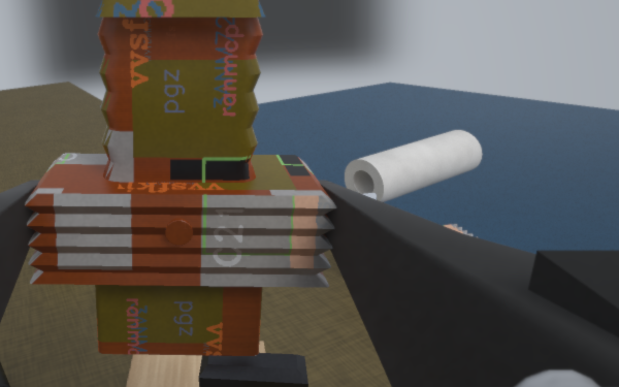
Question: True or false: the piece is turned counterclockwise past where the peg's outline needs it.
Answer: True
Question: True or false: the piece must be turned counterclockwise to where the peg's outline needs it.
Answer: False
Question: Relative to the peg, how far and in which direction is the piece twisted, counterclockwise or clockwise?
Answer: It's twisted 9° counterclockwise.
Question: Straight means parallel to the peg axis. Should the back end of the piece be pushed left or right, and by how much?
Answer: Left, 5°
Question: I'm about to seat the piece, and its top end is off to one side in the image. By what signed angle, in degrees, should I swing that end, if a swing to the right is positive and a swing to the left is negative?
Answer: -5°
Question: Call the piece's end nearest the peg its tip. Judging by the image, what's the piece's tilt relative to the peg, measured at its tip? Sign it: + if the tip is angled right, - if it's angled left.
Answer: -5°
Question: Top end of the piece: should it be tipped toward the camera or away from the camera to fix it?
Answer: away
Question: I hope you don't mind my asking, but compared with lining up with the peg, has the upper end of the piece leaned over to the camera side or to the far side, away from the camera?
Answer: Camera side
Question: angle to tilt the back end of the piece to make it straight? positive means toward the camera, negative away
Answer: -3°
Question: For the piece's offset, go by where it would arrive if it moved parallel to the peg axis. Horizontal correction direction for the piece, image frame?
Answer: right
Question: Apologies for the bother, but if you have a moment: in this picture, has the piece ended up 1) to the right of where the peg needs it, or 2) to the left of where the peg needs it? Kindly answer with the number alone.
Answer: 2
